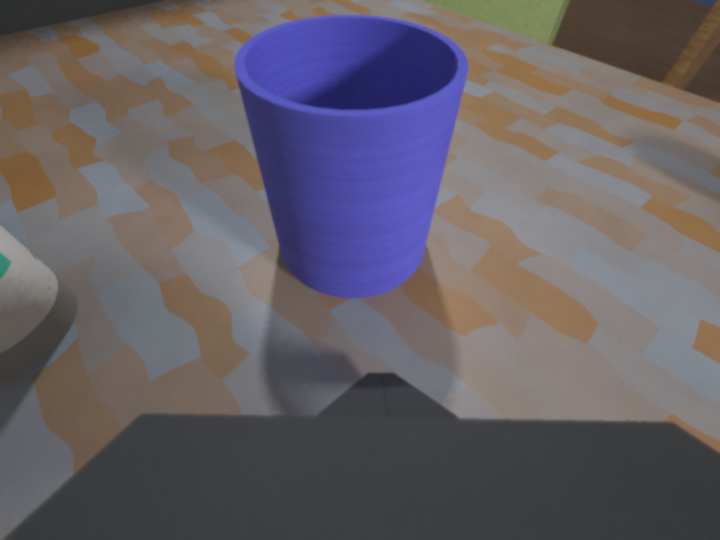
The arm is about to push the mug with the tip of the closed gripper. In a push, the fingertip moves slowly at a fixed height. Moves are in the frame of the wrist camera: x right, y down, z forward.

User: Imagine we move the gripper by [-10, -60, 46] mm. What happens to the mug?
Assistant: It slides along with almost no turn.
